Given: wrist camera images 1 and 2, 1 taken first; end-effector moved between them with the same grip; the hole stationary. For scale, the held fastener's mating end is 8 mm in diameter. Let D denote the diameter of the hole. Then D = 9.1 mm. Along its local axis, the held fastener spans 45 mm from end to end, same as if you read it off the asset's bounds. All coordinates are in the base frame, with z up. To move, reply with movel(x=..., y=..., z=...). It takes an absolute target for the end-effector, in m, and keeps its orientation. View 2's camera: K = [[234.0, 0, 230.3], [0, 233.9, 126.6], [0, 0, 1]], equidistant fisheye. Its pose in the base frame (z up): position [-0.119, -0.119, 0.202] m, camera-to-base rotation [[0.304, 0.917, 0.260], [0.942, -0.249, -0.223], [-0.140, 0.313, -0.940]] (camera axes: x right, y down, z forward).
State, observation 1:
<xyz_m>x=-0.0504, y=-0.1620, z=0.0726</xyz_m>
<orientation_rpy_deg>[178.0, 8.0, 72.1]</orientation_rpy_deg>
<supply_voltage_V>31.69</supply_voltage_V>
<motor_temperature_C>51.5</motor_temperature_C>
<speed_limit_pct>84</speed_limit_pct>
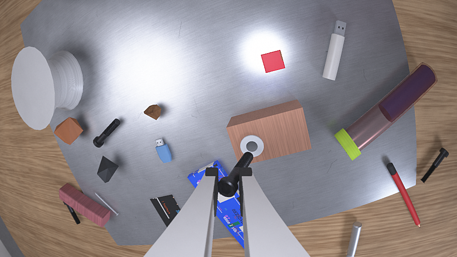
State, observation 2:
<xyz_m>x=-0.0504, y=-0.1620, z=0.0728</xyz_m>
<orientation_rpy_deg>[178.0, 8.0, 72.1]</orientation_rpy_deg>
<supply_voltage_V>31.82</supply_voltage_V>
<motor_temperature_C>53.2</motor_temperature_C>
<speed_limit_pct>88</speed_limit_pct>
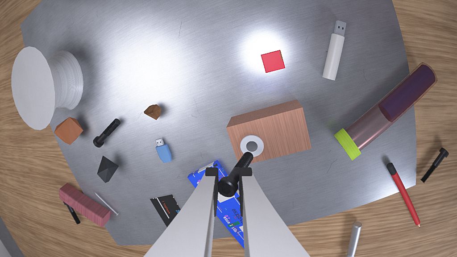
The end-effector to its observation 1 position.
movel(x=-0.0504, y=-0.1620, z=0.0726)

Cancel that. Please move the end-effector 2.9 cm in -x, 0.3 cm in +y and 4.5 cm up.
movel(x=-0.0794, y=-0.1590, z=0.1178)

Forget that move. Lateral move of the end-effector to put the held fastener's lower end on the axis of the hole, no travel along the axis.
movel(x=-0.0534, y=-0.1592, z=0.0728)
